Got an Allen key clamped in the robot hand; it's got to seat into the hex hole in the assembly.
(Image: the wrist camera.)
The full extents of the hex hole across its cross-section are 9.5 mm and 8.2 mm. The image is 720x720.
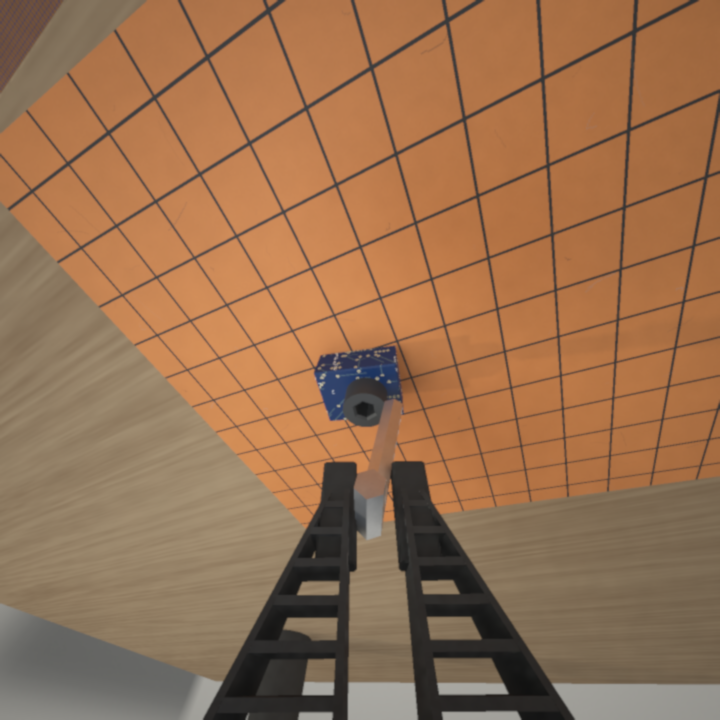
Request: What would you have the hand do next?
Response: Tilt the Allen key's back end 9° right, pivoting on its tip. Turn it 11° counterclockwise, as seen from its back end. Move the Allen key 12.4 mm left and 4.7 mm farther from the camera. Then push it straight in.

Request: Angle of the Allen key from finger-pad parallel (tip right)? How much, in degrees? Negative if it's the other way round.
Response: +14
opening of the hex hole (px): [364, 411]
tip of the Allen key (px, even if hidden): [393, 405]
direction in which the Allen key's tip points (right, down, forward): [0.24, -0.56, 0.79]

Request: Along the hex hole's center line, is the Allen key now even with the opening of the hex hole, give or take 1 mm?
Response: yes
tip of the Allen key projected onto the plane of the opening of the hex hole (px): [393, 404]
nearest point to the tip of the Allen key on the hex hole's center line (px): [364, 412]
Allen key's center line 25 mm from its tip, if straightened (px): [394, 452]
